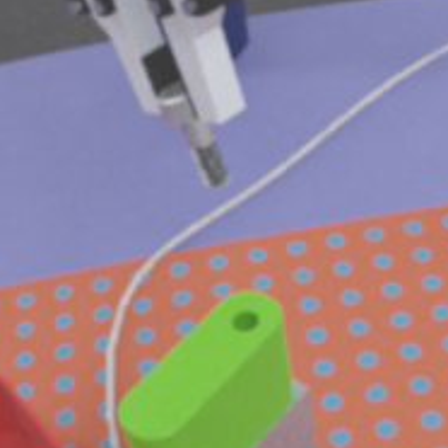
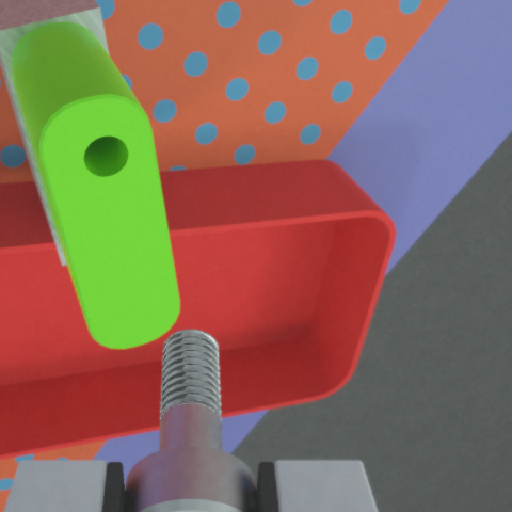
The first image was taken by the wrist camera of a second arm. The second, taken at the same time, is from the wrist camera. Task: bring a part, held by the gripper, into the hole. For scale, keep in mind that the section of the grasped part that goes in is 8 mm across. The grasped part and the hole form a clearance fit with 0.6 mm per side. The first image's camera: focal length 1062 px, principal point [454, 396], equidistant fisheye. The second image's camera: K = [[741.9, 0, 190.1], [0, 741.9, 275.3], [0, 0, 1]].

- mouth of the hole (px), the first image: [245, 321]
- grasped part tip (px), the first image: [218, 183]
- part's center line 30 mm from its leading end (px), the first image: [182, 91]
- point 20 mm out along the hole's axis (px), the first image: [237, 277]
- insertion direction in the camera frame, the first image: [-0.02, 0.62, 0.78]
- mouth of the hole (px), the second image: [106, 156]
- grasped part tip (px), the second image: [190, 347]
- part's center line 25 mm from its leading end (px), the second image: [190, 500]
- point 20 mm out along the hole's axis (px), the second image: [132, 209]
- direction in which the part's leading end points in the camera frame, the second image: [0.00, -0.63, 0.78]
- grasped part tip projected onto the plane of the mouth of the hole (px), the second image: [99, 156]
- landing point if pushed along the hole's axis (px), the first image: [243, 318]
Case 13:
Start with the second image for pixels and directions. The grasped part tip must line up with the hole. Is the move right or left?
right
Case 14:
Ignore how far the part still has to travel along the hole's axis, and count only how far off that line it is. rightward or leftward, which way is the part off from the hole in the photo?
leftward
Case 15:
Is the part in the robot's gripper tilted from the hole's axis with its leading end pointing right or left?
right
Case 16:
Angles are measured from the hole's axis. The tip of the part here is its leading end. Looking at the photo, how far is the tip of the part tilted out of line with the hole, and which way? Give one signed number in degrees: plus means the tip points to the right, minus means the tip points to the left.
18°
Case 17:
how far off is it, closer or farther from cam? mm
closer, 1 mm
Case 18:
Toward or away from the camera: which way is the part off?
Toward the camera
